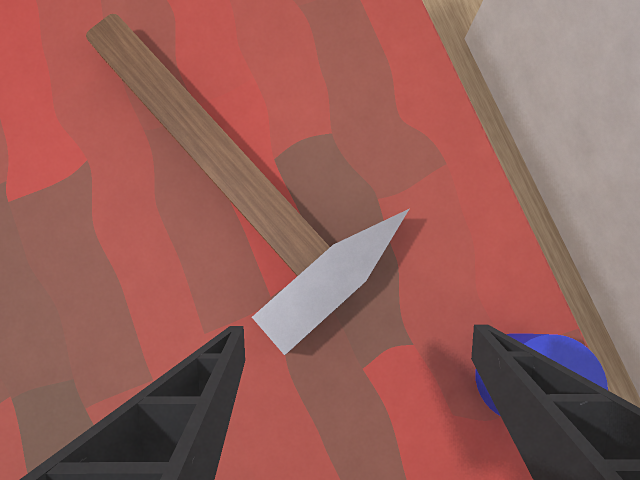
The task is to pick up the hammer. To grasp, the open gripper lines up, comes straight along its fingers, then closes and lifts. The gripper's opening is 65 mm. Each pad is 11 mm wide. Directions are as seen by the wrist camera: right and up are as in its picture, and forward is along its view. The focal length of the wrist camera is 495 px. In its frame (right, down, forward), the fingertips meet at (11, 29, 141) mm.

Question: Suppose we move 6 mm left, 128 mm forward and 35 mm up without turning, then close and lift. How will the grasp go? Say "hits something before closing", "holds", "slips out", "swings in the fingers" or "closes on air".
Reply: hits something before closing

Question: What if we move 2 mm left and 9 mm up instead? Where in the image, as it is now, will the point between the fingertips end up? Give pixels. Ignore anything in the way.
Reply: (352, 309)
